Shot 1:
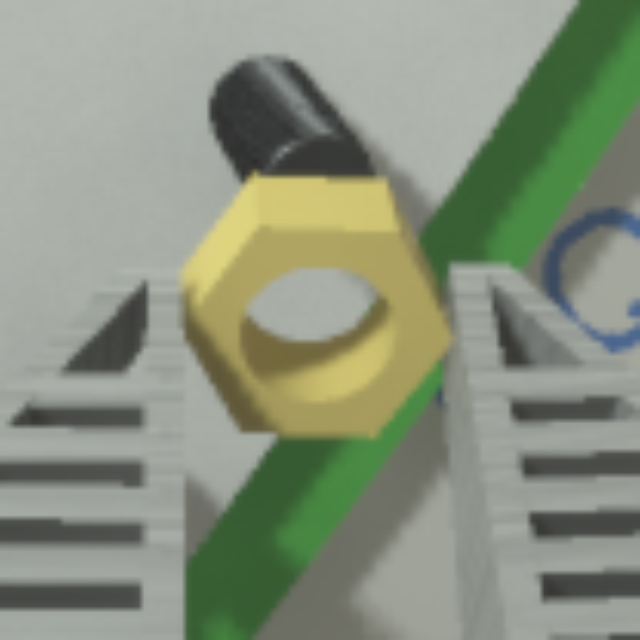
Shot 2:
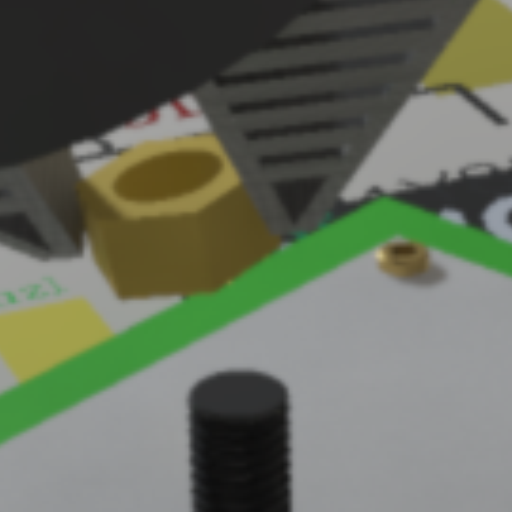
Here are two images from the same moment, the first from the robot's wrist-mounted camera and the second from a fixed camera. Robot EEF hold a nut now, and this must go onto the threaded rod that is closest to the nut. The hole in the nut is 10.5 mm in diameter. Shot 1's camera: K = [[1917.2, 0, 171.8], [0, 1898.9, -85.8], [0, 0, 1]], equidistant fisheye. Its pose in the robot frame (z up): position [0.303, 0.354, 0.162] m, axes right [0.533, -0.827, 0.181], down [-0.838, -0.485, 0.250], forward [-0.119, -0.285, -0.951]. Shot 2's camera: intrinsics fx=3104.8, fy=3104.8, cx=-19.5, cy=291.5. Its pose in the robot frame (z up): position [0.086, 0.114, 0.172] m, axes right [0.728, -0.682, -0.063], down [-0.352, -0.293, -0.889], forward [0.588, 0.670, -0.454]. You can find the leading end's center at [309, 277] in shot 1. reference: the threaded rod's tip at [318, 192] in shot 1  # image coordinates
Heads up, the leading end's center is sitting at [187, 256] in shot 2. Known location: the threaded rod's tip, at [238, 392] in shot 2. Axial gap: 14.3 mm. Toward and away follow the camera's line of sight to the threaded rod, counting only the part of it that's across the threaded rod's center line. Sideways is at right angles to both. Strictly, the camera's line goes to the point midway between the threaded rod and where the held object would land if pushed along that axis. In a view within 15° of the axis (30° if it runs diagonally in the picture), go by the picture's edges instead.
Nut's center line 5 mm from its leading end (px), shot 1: [314, 310]
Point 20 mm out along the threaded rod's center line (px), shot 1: [391, 302]
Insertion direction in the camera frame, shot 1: [-0.18, -0.25, 0.95]
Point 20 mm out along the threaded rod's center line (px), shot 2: [232, 202]
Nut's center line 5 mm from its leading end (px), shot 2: [176, 209]
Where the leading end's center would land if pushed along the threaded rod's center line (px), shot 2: [192, 391]
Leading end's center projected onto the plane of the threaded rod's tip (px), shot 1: [264, 200]
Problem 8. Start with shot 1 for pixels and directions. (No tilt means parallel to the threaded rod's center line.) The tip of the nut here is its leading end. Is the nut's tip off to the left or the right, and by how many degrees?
The right, 10°
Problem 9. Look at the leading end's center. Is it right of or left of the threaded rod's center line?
Left
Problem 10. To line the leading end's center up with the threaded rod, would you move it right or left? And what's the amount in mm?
4 mm right
